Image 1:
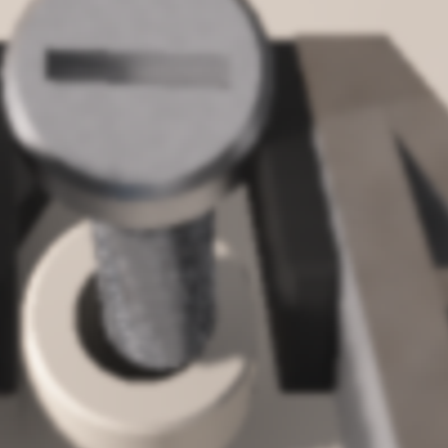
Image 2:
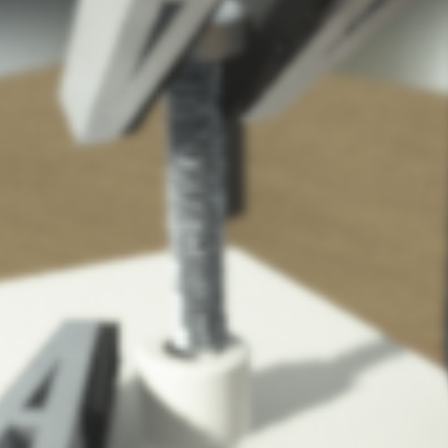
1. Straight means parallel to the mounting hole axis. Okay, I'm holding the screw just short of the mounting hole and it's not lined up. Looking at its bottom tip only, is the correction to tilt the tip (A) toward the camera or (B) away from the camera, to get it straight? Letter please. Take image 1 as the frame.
A

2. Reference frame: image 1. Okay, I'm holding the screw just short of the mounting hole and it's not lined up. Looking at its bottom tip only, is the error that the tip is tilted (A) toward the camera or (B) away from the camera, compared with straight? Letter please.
B

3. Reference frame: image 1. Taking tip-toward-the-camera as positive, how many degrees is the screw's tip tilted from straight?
-3 degrees

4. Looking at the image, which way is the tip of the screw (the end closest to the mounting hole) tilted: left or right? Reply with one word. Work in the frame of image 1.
right

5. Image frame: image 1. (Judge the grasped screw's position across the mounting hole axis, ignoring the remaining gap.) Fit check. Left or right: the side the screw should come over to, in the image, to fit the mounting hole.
Left

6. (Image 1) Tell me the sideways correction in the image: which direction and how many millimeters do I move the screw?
Left, 1.0 mm

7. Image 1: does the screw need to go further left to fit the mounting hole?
yes
